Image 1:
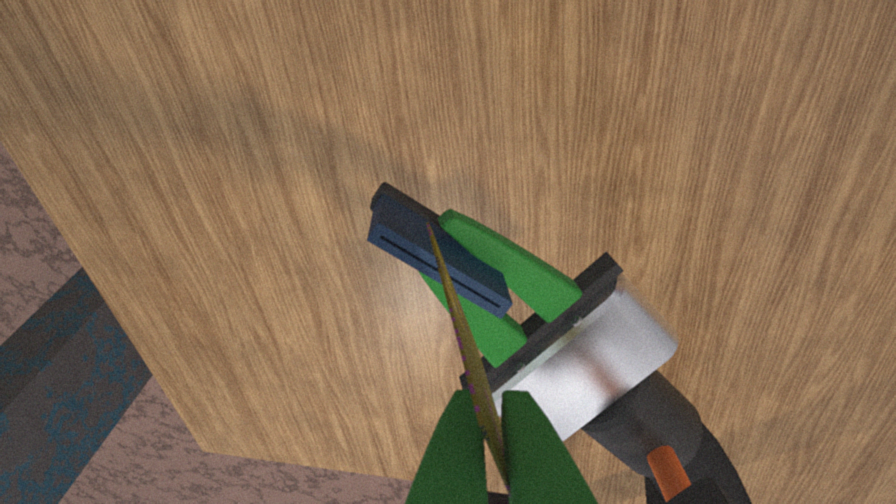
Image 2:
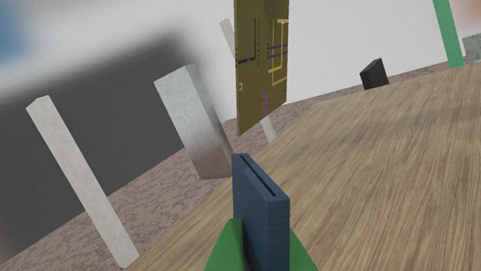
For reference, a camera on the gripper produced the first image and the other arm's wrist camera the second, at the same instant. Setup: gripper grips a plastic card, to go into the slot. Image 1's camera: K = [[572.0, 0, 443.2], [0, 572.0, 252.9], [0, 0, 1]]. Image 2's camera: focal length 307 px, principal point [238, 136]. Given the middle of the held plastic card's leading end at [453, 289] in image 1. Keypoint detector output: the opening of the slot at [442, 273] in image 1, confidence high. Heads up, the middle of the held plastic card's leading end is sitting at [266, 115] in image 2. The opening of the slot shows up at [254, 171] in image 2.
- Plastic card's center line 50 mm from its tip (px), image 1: [483, 391]
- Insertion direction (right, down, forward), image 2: [0.03, 0.98, 0.20]
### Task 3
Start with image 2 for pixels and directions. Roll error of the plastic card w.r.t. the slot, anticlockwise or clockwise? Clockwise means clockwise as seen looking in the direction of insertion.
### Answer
Clockwise
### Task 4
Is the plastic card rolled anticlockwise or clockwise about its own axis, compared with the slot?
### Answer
Clockwise
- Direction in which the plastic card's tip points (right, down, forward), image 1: [-0.14, -0.48, 0.87]
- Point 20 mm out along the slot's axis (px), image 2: [253, 124]
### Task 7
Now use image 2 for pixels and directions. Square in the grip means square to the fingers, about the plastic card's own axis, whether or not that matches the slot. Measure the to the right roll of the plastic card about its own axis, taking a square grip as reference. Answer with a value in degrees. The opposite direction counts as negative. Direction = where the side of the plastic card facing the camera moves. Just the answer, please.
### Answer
18
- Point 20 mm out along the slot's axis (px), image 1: [444, 297]
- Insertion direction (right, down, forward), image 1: [-0.05, -0.40, 0.92]
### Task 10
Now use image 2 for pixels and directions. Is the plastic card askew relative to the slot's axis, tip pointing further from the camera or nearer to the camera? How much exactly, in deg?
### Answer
Further, 8°
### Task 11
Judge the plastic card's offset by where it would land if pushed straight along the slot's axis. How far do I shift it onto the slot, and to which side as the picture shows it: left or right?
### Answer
5.3 mm to the left
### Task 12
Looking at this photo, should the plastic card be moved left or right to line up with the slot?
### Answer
It should be moved left.
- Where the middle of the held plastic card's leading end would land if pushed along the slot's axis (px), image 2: [266, 170]
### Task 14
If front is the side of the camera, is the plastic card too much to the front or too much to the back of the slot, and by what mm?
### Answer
Too much to the back, 1.9 mm.
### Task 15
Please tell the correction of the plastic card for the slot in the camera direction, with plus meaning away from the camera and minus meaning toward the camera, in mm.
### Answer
-1.9 mm
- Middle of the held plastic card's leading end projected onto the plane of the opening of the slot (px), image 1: [449, 261]
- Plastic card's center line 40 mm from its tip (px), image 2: [266, 9]
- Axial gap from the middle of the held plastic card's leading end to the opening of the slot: 23.1 mm
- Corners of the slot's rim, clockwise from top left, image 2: [239, 155], [242, 155], [275, 194], [272, 195]
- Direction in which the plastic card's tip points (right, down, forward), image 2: [0.02, 0.94, 0.33]
